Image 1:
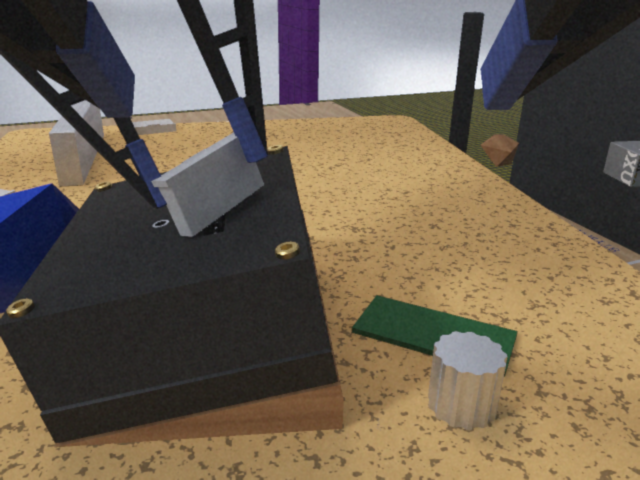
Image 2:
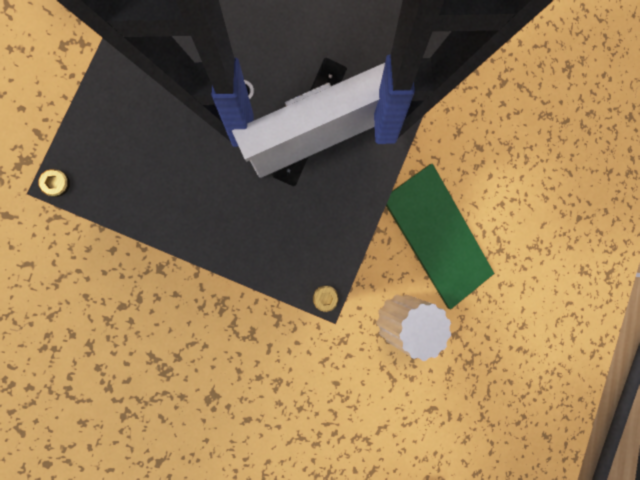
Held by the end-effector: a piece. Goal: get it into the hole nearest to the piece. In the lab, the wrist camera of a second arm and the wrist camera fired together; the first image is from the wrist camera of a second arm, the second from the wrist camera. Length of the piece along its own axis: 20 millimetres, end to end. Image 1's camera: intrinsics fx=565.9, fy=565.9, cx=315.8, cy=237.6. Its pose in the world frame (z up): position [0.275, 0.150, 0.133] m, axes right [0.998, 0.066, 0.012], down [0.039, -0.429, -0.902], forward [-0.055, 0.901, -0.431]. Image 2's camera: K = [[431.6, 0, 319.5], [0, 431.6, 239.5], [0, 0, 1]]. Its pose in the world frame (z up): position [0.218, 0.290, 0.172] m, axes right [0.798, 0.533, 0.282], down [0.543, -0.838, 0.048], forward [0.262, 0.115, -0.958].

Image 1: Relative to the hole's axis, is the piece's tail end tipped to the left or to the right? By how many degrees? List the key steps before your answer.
Leading end at (224, 209)
20 mm back along its center line: (202, 155)
If it were straight, that would be at (208, 154)
The difference has a component of 6.8 px to the left
At about 3.1 px/mm, that's 6.8 / 3.1 = 2.2 mm
Its tail end leans asin(2.2 / 20) = 6° that way, so its leading end points to the right
Answer: left, 6°

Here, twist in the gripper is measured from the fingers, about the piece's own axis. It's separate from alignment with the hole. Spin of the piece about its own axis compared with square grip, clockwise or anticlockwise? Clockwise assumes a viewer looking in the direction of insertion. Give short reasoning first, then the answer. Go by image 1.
Across its leading end, its midline runs from (186, 236) to (258, 185)
Square in the fingers, that would run from (175, 233) to (270, 186)
So it's rolled about 24° anticlockwise
Answer: anticlockwise

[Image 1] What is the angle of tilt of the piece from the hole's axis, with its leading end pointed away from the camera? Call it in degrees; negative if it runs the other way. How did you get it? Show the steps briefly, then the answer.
If it were straight, the piece would be seen about 69° from end-on
It's seen about 71° from end-on
Its tail end leans 71 - 69 = 2° further from the camera, so its leading end points nearer to the camera
Answer: -2

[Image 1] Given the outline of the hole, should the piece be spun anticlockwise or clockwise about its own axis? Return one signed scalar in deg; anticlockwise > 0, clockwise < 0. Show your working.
Across its leading end, its midline runs from (186, 236) to (258, 185)
Matched to the hole, that would run from (221, 230) to (227, 191)
So it's rolled about 42° clockwise
Answer: 42

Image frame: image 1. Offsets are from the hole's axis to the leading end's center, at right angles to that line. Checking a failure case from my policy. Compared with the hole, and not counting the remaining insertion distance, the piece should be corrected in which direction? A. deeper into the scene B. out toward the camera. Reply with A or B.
A

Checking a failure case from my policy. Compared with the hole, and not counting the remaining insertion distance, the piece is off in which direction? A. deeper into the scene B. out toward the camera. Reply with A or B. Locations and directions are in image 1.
B
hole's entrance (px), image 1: (216, 211)
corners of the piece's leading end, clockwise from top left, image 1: (180, 236), (252, 185), (265, 184), (193, 237)
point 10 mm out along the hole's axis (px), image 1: (208, 185)
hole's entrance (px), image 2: (310, 121)
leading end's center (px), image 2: (316, 139)
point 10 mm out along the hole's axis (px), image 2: (313, 109)
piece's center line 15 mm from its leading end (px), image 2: (316, 119)
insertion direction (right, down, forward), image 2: [-0.10, 0.03, 0.99]
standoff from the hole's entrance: 1.9 mm
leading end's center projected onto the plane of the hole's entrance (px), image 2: (315, 141)
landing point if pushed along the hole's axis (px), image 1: (226, 214)

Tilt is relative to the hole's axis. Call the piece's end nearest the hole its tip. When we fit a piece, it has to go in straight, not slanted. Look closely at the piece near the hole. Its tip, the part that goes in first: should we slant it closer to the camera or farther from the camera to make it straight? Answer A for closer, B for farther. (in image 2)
B

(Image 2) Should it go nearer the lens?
No

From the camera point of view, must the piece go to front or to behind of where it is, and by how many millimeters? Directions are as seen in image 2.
To behind, 4.9 mm
